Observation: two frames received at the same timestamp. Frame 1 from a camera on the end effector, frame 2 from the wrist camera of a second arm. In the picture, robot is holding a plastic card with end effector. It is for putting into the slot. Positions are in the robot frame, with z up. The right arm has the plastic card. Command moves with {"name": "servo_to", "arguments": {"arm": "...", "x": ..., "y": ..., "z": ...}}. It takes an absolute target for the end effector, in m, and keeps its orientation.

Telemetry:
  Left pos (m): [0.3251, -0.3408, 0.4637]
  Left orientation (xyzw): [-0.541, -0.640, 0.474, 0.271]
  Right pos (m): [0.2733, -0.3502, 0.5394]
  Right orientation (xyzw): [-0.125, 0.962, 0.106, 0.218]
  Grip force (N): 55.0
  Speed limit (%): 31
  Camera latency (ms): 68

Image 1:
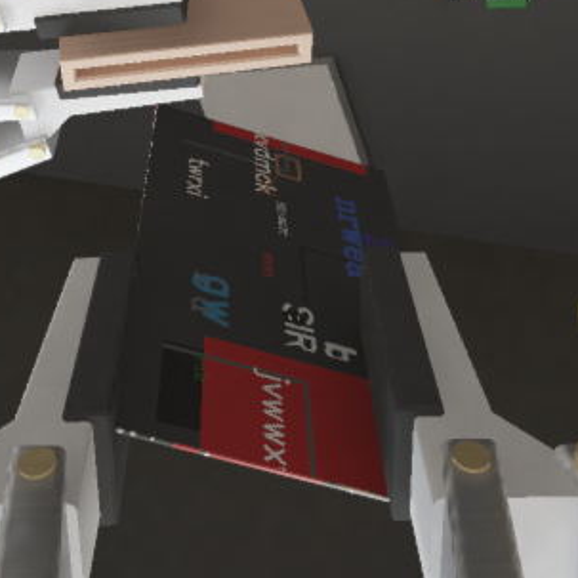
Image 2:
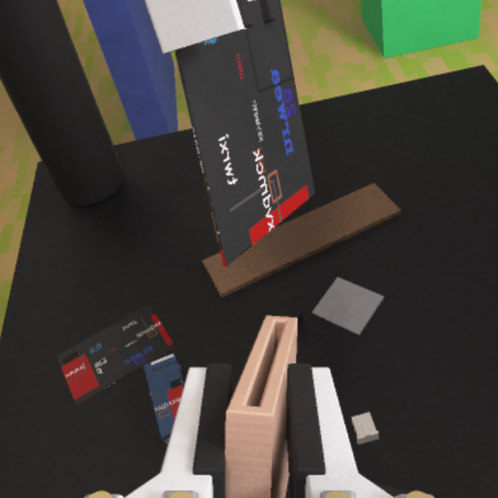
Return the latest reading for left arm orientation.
[-0.541, -0.640, 0.474, 0.271]

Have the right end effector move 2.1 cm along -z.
{"name": "servo_to", "arguments": {"arm": "right", "x": 0.2733, "y": -0.3502, "z": 0.5184}}
